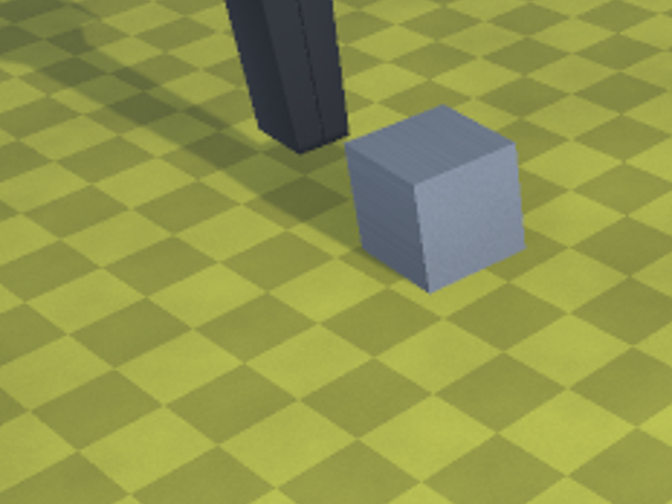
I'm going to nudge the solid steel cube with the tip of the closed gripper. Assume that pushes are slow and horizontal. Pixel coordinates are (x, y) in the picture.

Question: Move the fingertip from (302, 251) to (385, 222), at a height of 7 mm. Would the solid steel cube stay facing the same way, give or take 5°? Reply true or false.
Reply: false
